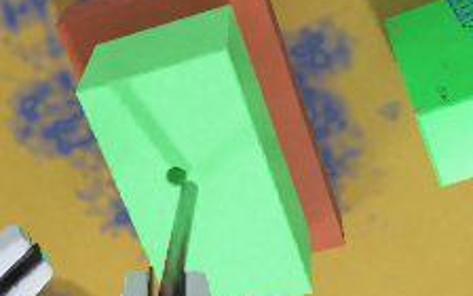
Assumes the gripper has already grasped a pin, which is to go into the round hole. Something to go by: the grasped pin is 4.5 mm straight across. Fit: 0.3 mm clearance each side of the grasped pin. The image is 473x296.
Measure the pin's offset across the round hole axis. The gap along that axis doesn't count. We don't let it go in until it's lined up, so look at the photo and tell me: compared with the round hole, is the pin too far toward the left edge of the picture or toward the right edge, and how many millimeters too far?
Toward the right edge, 4 mm
